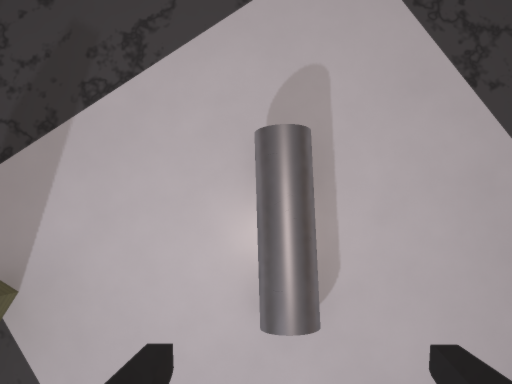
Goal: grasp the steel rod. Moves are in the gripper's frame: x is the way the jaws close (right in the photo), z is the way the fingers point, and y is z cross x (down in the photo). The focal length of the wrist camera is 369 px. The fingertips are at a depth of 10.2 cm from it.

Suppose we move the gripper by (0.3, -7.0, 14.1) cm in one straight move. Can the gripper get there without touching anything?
Yes.

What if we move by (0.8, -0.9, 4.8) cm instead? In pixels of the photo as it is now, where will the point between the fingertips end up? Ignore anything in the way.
(308, 265)

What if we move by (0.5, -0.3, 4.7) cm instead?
(301, 280)

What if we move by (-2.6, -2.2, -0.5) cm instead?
(201, 288)

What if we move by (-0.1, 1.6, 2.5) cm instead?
(289, 356)
